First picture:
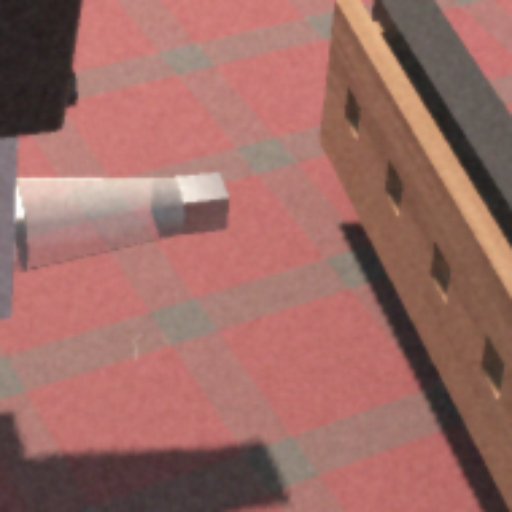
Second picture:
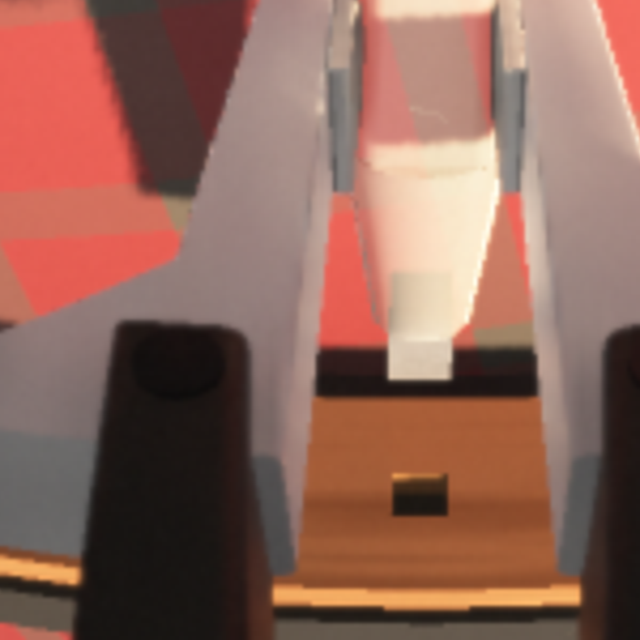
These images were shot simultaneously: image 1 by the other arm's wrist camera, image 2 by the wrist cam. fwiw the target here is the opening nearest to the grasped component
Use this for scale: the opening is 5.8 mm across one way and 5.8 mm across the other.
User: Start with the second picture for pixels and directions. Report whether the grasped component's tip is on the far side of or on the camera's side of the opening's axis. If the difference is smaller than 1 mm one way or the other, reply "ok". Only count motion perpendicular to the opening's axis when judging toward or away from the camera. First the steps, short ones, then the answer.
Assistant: The second picture: tip at (419, 359), opening at (419, 494)
The first picture: tip at (223, 200), opening at (393, 187)
Let g be the gap along the axis, d the offset away from the second picture's camera, and s the offset to the right in the second picture
s ≈ 0.1 mm
In the second picture it looks 13.3 mm out along the axis: 0.58 g + 0.82 d = 13.3
In the first picture it looks 23.6 mm out along the axis: 0.94 g + 0.22 d + 0.26 s = 23.6
Solving: g = 25.5 mm, d = -1.8 mm
Answer: camera's side
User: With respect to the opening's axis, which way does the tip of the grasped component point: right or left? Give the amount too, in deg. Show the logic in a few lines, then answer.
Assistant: Tip at (419, 359)
30 mm back along its center line: (426, 118)
If it were straight, that would be at (418, 117)
The difference has a component of 7.6 px right
At about 12.52 px/mm, that's 7.6 / 12.52 = 0.6 mm
Its tail end leans asin(0.6 / 30) = 1° that way, so its tip points left
Answer: 1° left
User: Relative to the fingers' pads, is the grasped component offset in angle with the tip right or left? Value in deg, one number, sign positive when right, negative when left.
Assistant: -1
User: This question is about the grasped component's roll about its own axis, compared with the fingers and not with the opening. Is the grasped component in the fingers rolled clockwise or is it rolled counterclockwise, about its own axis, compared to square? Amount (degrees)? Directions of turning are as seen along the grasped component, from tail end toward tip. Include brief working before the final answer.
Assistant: Across its tip, its midline runs from (389, 358) to (449, 359)
Square in the fingers, that would run from (389, 358) to (449, 359)
So it's rolled about 0°
Answer: 0°
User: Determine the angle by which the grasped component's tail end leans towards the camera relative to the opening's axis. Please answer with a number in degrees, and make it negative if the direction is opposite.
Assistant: 0
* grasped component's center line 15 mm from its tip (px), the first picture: (117, 213)
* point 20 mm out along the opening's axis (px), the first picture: (260, 205)
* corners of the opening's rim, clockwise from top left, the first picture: (388, 158), (403, 184), (398, 216), (384, 191)
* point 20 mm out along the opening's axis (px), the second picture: (419, 382)
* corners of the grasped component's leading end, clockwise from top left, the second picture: (390, 337), (449, 338), (450, 381), (388, 380)
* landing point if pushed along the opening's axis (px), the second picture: (420, 506)
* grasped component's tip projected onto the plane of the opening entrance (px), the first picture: (394, 178)
